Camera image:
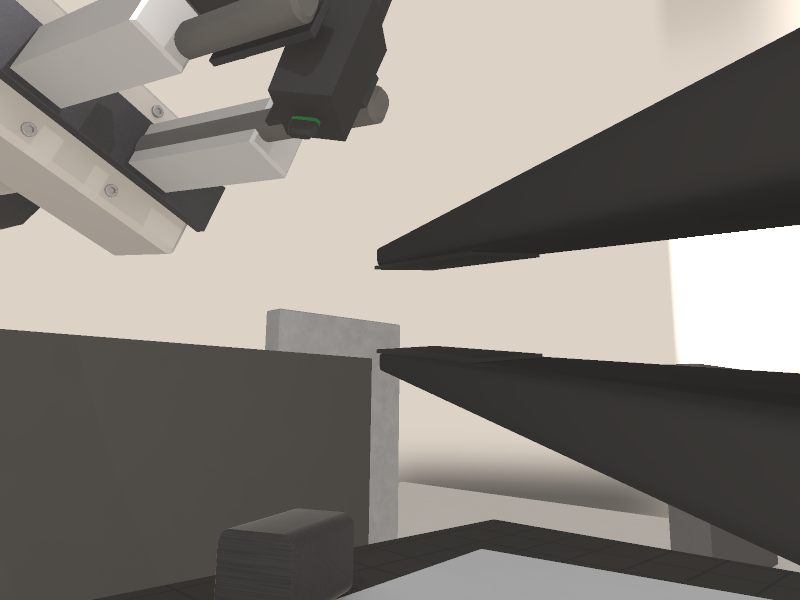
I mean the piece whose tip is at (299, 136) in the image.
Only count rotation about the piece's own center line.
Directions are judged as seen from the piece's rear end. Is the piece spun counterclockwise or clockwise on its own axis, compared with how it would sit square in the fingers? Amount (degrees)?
Counterclockwise, 22°

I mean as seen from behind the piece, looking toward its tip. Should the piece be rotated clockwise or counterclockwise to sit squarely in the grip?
Clockwise
